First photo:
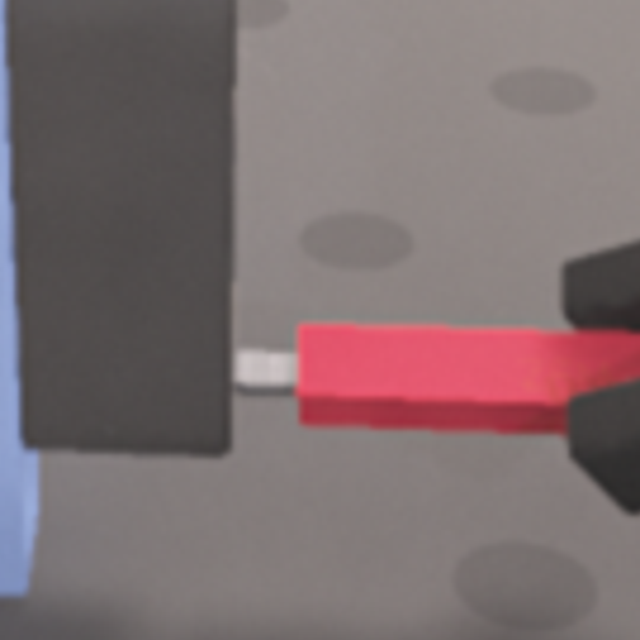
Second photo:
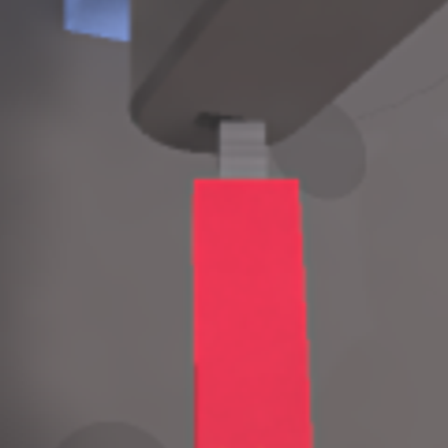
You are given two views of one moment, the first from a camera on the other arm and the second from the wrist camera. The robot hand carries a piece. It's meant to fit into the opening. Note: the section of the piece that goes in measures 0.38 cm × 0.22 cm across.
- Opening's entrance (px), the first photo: (232, 385)
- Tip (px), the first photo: (235, 373)
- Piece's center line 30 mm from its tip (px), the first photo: (552, 383)
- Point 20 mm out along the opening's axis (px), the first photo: (442, 392)
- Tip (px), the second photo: (241, 128)
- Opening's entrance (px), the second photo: (218, 121)
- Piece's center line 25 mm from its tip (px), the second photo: (250, 427)
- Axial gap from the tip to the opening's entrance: 0.2 mm
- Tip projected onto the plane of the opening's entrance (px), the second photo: (241, 125)
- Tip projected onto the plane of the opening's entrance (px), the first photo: (232, 373)

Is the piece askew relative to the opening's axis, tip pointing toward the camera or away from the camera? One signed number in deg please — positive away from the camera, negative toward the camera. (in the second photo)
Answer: 2

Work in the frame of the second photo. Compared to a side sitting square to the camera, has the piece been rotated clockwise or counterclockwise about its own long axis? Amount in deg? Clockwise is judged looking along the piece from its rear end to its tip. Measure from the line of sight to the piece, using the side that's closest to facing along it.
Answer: Can't tell exactly from this view: probably between 14° clockwise and 25° counterclockwise. A closer look or another angle would help.

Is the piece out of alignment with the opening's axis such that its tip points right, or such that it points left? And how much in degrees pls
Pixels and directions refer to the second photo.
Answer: Right, 1°

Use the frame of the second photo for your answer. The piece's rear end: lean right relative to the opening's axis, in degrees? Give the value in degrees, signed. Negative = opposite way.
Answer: -1

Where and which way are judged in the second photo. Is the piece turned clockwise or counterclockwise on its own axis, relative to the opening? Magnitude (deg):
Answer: Can't tell exactly from this view: probably between 12° counterclockwise and 52° counterclockwise. I'd look again from closer, or from another side.

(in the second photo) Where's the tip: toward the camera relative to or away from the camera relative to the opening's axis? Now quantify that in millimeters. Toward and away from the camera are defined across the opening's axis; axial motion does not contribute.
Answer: Away, 0.9 mm

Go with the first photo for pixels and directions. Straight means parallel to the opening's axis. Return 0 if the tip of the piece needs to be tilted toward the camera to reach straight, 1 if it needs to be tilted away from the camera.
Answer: 0
